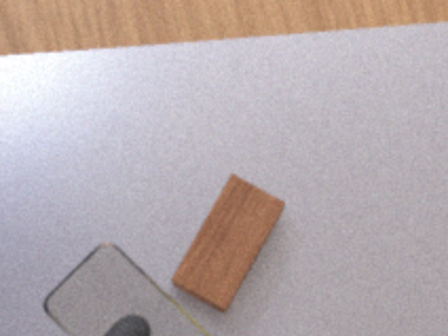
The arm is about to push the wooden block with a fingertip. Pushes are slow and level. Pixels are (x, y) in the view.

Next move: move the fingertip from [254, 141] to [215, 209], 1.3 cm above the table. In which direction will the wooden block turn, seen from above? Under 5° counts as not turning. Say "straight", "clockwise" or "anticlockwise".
anticlockwise
